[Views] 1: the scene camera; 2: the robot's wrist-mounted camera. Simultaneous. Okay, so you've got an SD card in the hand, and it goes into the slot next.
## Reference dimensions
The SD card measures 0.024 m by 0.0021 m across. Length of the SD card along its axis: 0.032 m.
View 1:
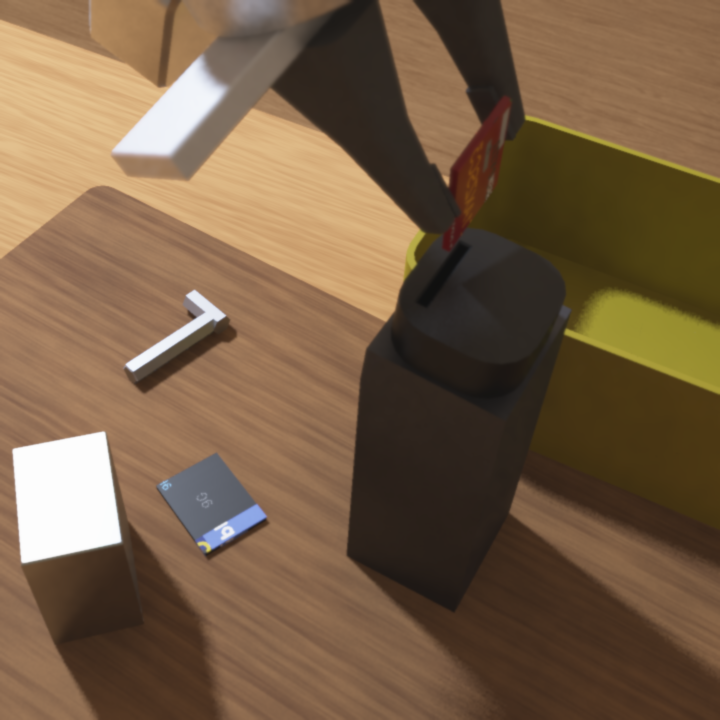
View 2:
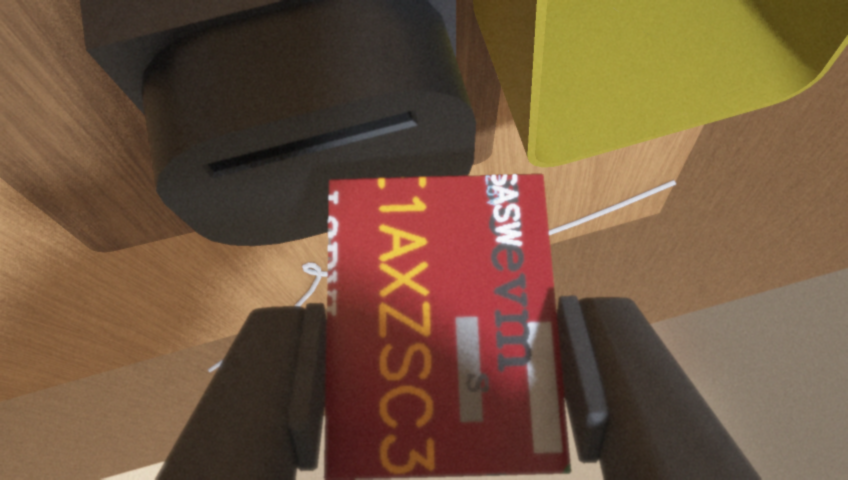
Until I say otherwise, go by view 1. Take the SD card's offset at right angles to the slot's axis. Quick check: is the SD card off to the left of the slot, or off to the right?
It's off to the right.

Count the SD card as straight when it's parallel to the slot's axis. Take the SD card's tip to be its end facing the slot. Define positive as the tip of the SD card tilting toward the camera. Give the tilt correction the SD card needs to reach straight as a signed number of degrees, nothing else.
12

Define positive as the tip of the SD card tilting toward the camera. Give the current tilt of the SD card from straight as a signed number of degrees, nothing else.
-12

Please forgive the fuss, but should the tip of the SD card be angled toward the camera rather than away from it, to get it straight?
Yes

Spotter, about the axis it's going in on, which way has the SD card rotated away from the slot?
Clockwise

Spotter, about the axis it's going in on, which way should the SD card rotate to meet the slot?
Counterclockwise

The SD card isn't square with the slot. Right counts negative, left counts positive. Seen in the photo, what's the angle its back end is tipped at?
4°

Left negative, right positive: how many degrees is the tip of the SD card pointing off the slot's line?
4°

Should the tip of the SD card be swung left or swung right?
It should be swung left.

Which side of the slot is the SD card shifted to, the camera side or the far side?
The far side, 12.7 mm.
